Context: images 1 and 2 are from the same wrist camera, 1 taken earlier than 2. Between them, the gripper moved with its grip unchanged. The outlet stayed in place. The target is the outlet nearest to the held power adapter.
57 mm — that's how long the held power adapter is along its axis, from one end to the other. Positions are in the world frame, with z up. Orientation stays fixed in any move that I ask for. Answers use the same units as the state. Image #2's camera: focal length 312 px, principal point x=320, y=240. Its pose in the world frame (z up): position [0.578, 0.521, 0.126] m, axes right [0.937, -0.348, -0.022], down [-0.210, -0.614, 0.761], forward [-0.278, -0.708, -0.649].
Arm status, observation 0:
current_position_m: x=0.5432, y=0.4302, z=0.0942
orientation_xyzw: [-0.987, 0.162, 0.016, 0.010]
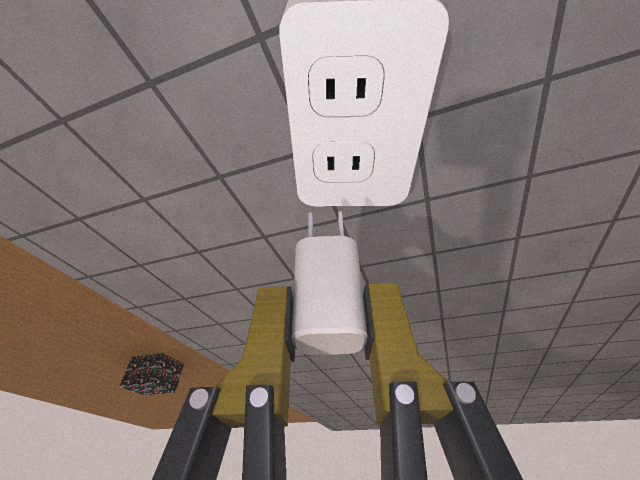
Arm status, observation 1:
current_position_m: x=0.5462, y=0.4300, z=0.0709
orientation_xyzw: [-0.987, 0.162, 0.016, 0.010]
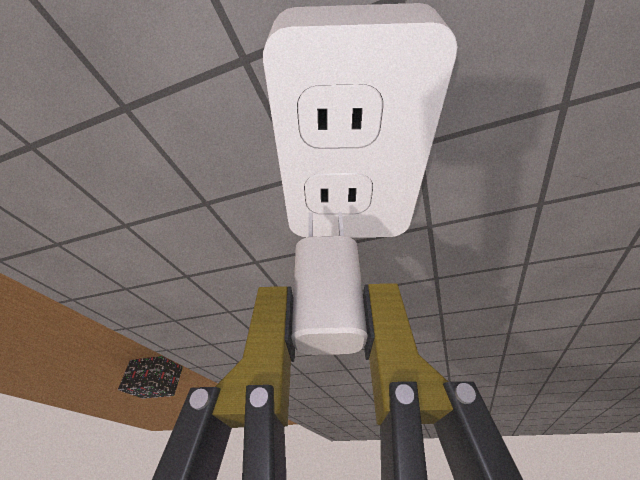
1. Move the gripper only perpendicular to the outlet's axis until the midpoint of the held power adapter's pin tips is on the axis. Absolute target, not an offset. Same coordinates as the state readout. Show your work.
Now at x=0.5462, y=0.4300, z=0.0709
Move by x=0.0057, y=-0.0013, z=0.0000
x: 0.5462 + 0.0057 = 0.5519
y: 0.4300 - 0.0013 = 0.4287
z: 0.0709 + 0.0000 = 0.0709
=> x=0.5519, y=0.4287, z=0.0709

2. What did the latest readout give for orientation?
[-0.987, 0.162, 0.016, 0.010]
